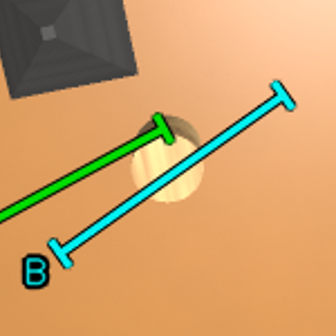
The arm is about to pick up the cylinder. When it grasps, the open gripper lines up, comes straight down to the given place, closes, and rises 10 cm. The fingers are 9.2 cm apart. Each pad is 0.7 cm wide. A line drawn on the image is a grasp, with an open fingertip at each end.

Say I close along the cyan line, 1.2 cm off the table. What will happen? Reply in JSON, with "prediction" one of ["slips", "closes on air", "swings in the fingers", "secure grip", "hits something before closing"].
{"prediction": "secure grip"}
